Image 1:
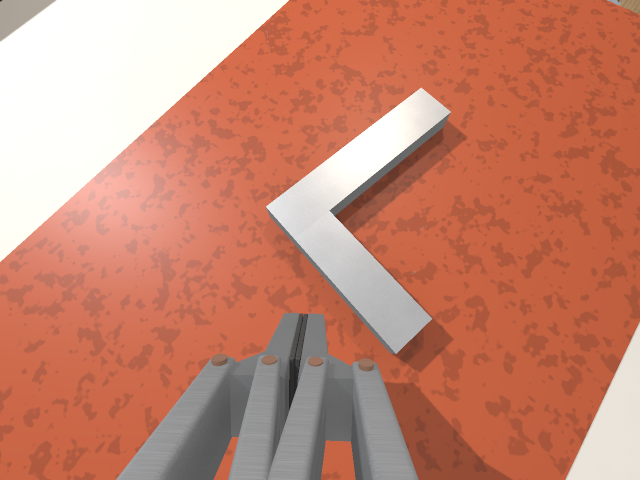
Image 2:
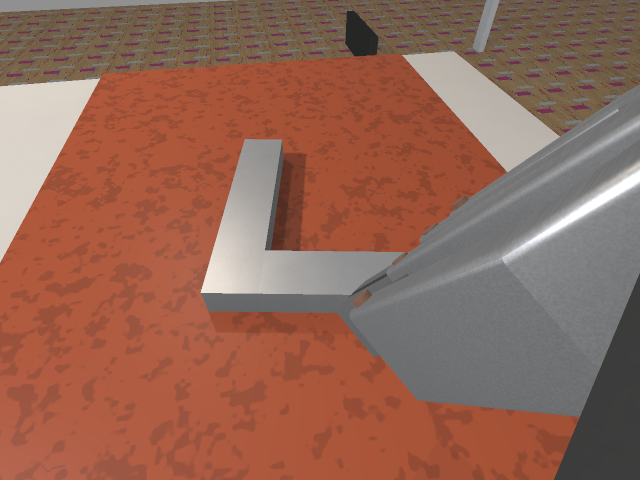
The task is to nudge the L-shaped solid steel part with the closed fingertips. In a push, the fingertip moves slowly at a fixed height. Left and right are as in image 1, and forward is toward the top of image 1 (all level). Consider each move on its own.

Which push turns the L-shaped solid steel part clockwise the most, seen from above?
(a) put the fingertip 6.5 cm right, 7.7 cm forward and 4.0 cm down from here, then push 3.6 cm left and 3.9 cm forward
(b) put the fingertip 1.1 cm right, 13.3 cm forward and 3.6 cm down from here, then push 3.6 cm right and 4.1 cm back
(b)
